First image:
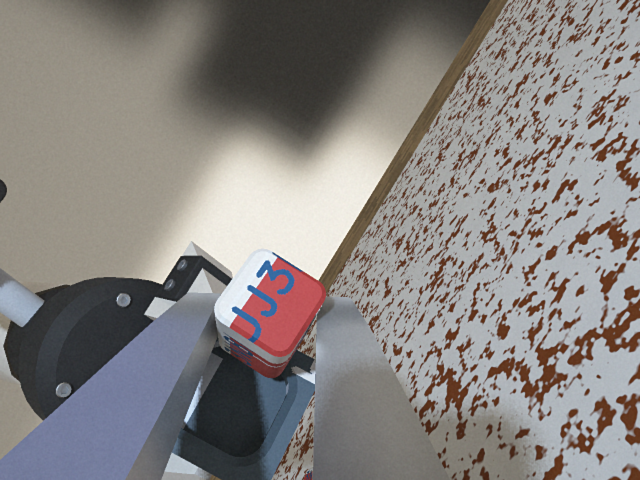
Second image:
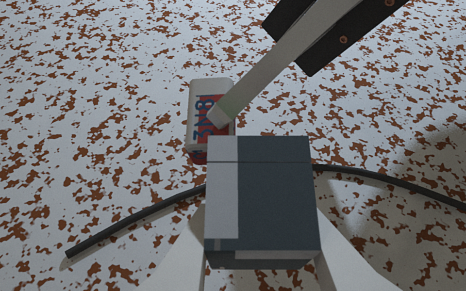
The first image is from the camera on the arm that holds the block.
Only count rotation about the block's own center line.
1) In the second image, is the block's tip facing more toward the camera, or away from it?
Toward
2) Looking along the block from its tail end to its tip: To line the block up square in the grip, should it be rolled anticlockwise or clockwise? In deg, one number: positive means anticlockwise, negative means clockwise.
30.0
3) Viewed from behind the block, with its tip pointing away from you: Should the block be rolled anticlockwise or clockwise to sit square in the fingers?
Anticlockwise
